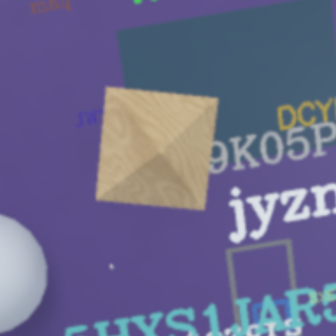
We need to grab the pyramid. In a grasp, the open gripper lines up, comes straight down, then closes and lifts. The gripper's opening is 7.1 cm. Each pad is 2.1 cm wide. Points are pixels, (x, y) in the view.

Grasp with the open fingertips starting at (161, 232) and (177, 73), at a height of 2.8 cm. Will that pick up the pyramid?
No
